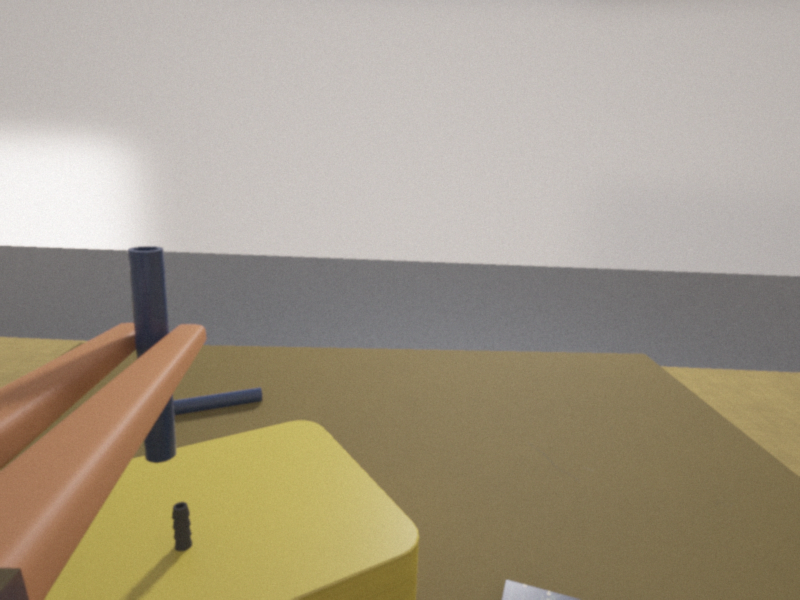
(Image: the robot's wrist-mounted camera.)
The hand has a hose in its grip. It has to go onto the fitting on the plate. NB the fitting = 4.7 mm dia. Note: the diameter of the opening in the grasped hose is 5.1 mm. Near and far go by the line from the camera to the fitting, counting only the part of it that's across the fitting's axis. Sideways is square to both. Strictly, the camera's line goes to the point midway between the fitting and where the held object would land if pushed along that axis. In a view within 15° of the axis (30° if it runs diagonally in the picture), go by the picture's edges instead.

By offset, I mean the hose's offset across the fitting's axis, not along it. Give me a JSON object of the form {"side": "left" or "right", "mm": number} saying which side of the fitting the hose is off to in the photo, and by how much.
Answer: {"side": "left", "mm": 3.4}
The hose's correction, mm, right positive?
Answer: 3.4 mm
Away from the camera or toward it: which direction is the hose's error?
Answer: Toward the camera.
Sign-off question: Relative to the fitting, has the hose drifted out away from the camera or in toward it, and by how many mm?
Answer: In toward the camera, 5.6 mm
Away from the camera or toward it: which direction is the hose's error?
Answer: Toward the camera.
